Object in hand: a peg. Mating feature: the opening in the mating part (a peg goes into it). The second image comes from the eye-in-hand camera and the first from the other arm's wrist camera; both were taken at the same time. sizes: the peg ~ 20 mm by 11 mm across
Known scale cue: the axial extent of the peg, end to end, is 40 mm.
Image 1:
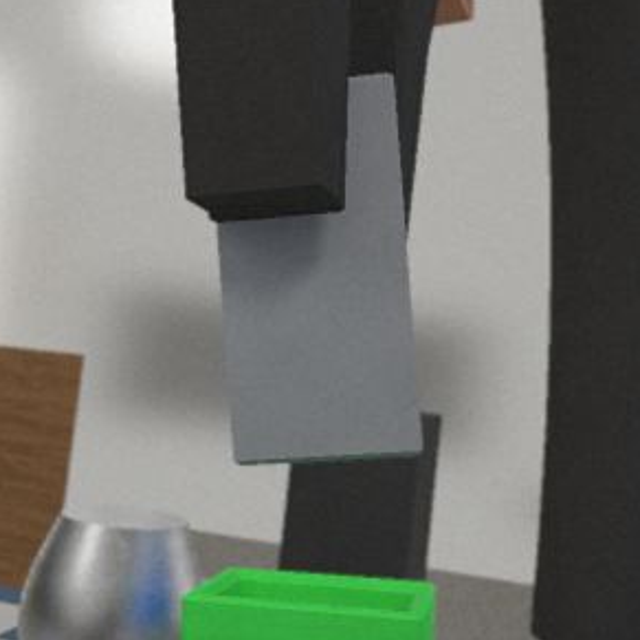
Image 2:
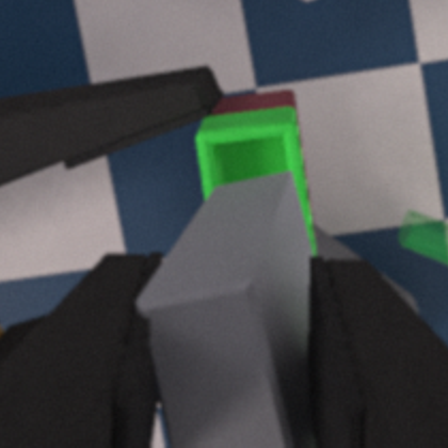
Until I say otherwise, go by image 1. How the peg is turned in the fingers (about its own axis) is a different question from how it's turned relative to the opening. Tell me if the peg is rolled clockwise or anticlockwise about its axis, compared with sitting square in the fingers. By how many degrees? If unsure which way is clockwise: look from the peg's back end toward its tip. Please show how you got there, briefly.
Across its tip, its midline runs from [249, 459] to [416, 449]
Square in the fingers, that would run from [256, 455] to [413, 453]
So it's rolled about 16° anticlockwise
So: 16° anticlockwise
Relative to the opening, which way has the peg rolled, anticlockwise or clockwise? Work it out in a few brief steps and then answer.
Across its tip, its midline runs from [249, 459] to [416, 449]
Matched to the opening, that would run from [251, 457] to [416, 451]
So it's rolled about 7° anticlockwise
So: Anticlockwise
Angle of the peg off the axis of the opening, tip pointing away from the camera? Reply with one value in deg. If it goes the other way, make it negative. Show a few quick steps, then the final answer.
Tip at [331, 454]
20 mm back along its center line: [318, 275]
If it were straight, that would be at [334, 276]
The difference has a component of 1.9 px nearer to the camera
At about 1.32 px/mm, that's 1.9 / 1.32 = 1.4 mm
Its back end leans asin(1.4 / 20) = 4° that way, so its tip points further from the camera
So: 4
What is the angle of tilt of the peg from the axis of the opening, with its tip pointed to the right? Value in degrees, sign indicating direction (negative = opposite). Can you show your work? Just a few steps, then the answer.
Tip at [331, 454]
20 mm back along its center line: [318, 275]
If it were straight, that would be at [334, 276]
The difference has a component of 16.8 px to the left
At about 8.86 px/mm, that's 16.8 / 8.86 = 1.9 mm
Its back end leans asin(1.9 / 20) = 5° that way, so its tip points to the right
So: 5
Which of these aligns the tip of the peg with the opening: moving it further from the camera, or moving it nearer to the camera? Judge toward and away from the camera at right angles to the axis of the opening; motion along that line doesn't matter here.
Nearer
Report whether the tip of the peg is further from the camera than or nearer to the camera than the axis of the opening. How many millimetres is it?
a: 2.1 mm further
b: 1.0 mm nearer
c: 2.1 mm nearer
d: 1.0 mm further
a
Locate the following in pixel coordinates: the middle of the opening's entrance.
[313, 588]
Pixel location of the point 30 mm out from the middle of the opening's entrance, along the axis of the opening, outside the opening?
[319, 310]
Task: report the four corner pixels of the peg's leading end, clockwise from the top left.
[240, 466], [256, 453], [415, 443], [417, 456]
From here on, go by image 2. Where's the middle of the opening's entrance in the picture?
[256, 205]
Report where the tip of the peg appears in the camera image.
[271, 249]
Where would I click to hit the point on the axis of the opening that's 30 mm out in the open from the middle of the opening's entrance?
[247, 297]
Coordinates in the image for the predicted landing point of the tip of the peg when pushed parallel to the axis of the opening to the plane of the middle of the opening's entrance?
[273, 211]
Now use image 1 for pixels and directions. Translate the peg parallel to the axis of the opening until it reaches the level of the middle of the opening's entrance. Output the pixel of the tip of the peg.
[329, 584]
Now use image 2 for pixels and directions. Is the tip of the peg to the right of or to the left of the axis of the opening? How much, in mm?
2.6 mm right
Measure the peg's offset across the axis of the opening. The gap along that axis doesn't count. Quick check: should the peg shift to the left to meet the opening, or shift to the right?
It should shift to the left.
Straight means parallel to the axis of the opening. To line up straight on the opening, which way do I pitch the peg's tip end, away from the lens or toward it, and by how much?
Toward the lens, 3°
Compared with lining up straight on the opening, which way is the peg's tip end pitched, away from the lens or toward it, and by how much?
Away from the lens, 3°
